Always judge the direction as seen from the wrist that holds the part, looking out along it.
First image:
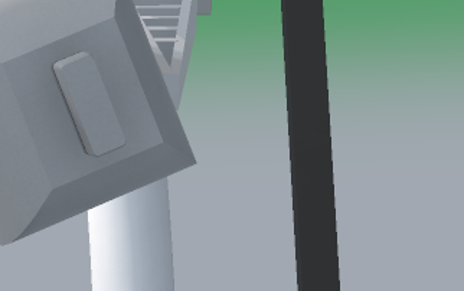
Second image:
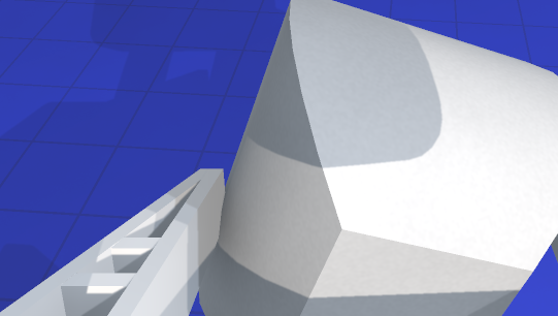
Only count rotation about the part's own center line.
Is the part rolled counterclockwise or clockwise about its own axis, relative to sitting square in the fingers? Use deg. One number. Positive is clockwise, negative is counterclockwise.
22
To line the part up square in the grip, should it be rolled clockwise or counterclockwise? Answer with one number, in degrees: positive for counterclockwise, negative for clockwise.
22
